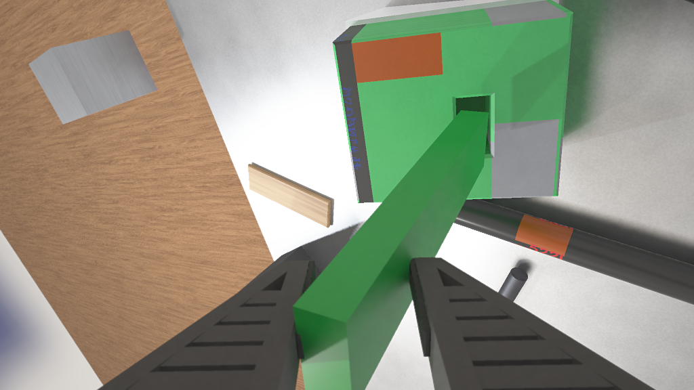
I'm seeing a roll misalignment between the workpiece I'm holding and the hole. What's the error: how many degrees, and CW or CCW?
5° CW

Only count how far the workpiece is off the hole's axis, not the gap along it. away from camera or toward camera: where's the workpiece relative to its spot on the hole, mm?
away from camera, 1 mm

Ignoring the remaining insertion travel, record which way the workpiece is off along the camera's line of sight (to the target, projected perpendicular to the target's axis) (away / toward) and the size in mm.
Away, 1 mm

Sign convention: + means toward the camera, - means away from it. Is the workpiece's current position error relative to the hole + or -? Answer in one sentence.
The error is -.

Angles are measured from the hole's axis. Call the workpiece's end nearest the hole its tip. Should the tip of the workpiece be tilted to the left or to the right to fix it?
The tip should be tilted to the left.

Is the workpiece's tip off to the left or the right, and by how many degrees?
The right, 15°

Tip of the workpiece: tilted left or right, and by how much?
Right by 15°

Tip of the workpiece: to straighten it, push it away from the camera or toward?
Toward

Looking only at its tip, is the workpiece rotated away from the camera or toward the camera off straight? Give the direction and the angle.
Away from the camera, 5°

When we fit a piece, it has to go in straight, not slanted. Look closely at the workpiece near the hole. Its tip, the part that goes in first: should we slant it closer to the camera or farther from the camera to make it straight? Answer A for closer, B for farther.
A

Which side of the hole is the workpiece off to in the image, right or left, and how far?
Left, 1 mm

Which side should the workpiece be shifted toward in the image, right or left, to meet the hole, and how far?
Right, 1 mm
